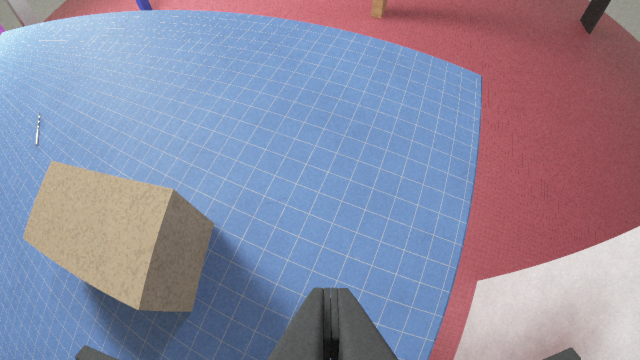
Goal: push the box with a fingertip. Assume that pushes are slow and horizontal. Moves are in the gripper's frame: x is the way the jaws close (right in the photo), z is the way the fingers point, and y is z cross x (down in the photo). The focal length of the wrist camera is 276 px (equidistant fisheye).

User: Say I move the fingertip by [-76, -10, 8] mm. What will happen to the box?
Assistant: It slides along with almost no turn.

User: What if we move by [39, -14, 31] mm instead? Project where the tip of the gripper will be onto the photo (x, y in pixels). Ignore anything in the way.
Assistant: [418, 226]

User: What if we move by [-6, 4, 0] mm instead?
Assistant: [312, 308]

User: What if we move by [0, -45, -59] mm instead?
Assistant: [347, 326]

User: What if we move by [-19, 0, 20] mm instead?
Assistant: [284, 267]
